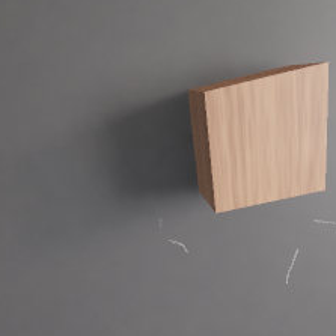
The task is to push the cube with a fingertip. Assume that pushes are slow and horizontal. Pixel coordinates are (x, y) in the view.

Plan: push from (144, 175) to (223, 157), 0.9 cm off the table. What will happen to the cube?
It slides, and turns counterclockwise by about 20° (seen from above).
